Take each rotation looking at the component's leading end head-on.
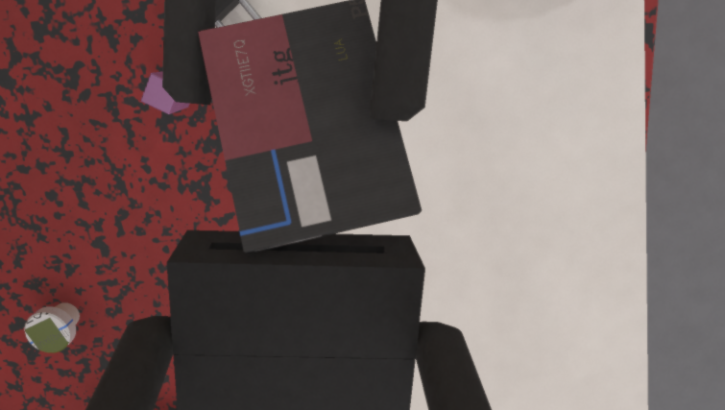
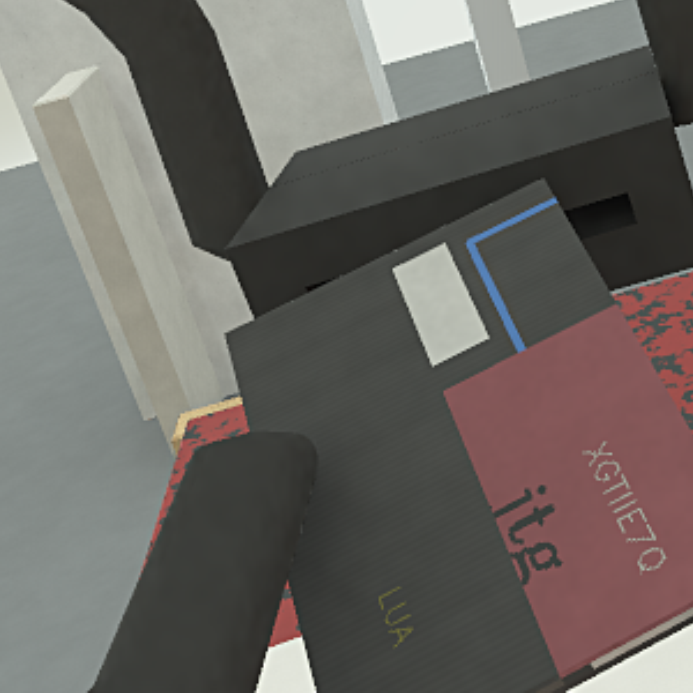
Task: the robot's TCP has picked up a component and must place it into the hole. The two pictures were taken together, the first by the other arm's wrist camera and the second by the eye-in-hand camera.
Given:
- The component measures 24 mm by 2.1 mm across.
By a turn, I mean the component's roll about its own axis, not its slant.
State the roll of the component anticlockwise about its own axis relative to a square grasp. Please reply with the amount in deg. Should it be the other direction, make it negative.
-17
